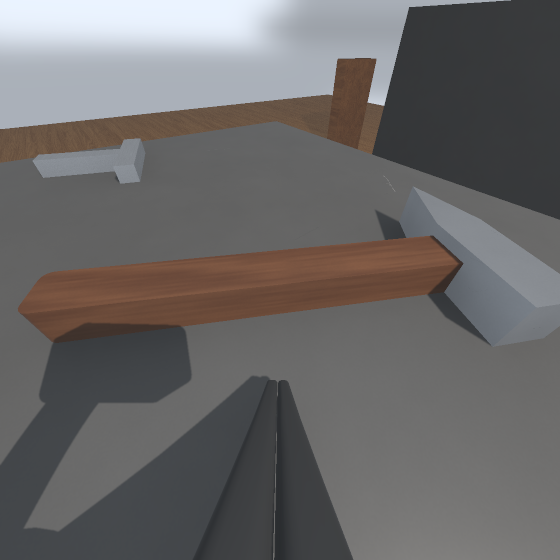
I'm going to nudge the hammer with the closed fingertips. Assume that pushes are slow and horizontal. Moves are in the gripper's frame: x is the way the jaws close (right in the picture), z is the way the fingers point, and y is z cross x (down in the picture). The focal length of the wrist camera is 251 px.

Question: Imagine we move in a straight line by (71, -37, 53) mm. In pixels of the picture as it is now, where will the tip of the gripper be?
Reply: (412, 274)

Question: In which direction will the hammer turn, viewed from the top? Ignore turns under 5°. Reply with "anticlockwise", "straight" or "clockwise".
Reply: clockwise
